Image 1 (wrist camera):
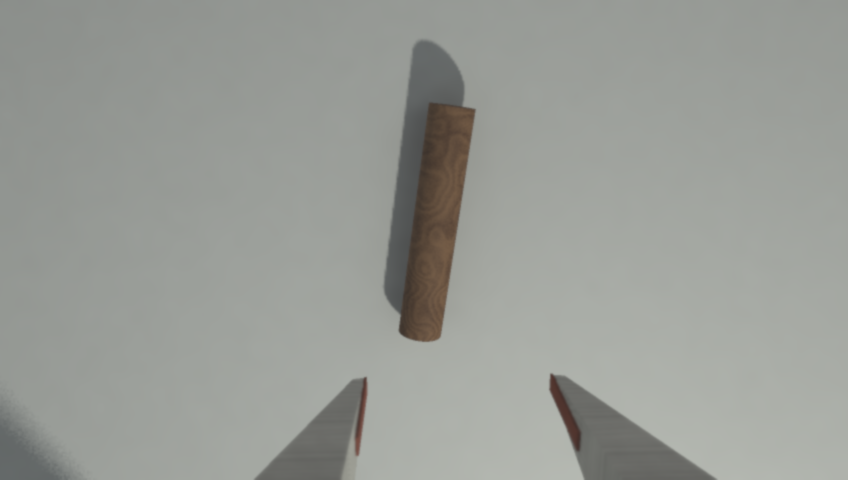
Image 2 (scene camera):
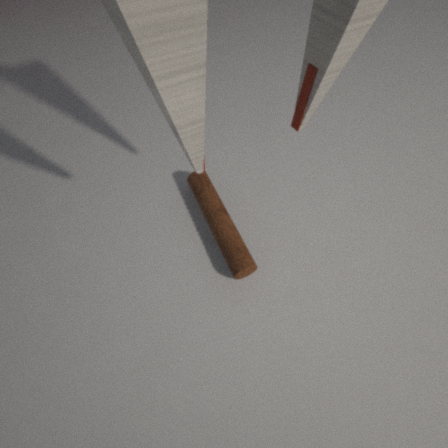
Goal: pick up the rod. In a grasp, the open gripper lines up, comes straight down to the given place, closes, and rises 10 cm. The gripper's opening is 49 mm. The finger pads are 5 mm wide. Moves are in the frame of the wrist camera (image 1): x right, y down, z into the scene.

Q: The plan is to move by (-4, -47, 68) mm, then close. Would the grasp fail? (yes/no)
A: yes
